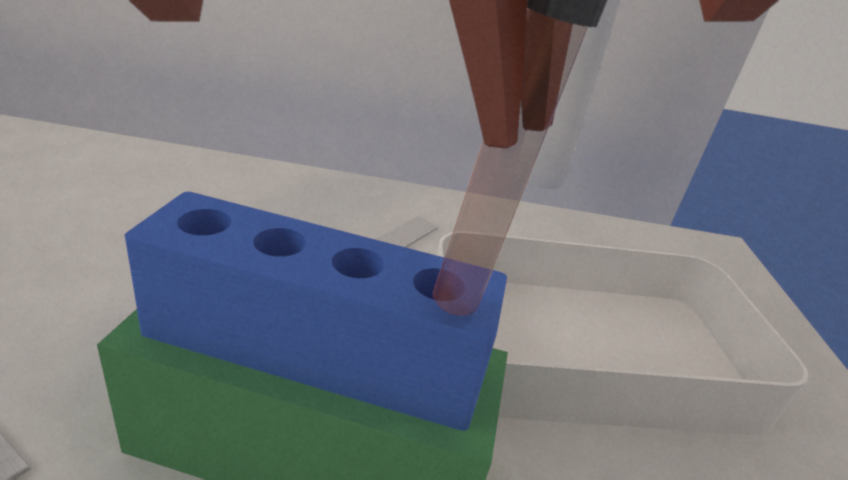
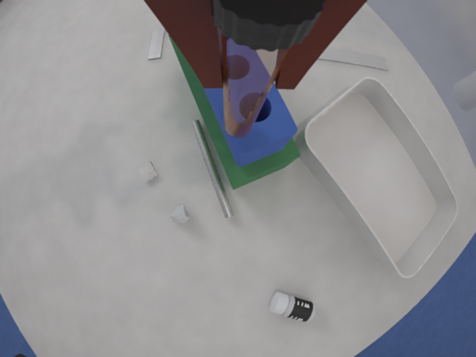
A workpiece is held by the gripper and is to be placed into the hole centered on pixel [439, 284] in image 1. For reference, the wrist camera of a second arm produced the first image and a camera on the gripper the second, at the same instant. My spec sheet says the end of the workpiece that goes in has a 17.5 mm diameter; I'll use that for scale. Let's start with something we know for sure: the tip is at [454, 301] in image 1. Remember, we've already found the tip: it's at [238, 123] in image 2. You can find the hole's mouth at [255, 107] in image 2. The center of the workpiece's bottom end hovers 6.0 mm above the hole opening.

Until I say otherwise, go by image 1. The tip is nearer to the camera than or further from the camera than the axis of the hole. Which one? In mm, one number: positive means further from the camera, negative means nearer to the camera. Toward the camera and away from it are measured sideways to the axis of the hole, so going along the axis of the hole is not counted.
-16.4
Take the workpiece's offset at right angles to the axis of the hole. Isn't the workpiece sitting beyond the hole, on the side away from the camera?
No
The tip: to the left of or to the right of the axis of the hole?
right
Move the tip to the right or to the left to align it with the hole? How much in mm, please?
left, 7.3 mm
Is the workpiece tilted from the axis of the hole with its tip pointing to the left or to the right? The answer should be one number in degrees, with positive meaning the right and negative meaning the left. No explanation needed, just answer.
-5
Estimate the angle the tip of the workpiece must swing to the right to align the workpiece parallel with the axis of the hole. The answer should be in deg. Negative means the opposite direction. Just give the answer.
5
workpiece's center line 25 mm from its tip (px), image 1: [474, 246]
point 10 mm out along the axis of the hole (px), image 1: [443, 263]
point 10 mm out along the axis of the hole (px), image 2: [256, 100]
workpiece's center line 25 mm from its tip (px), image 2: [240, 112]
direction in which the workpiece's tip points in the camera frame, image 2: [-0.05, 0.02, 1.00]
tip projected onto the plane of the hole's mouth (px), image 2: [238, 126]
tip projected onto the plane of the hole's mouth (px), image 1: [452, 313]
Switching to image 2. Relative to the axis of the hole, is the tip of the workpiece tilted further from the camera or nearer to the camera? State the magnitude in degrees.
further, 4°
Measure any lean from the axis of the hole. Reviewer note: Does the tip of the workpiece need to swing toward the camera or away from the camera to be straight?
The tip needs to swing 4° toward the camera.
